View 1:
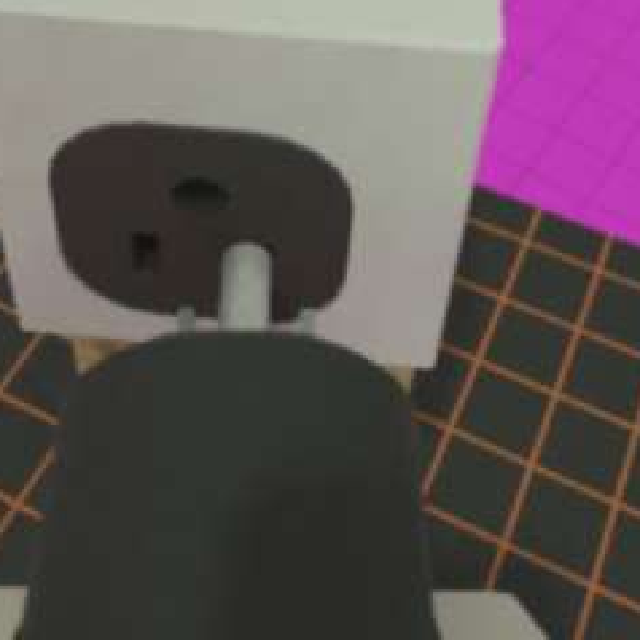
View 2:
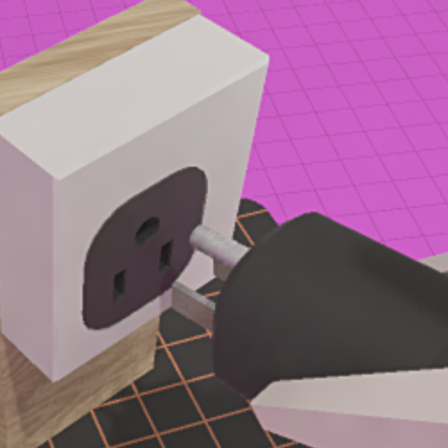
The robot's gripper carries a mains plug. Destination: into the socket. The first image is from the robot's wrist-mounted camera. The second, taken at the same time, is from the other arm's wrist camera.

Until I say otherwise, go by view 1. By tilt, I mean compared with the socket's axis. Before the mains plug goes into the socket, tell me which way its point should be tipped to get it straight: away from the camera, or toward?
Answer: Toward
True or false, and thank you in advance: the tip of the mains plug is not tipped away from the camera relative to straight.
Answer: False
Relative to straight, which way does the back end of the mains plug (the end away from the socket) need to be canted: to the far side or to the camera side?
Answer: Far side
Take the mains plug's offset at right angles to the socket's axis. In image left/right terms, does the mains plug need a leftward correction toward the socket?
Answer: Yes
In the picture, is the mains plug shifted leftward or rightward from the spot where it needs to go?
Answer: It's shifted rightward.
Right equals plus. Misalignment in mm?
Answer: 5.8 mm
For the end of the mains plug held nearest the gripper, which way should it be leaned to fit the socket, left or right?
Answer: left
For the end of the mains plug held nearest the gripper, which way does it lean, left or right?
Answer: right
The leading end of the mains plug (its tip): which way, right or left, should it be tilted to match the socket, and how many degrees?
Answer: Right, 4°
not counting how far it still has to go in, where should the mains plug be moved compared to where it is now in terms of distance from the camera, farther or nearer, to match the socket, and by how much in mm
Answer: farther, 1.5 mm
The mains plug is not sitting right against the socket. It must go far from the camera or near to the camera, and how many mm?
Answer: Far from the camera, by 1.5 mm.
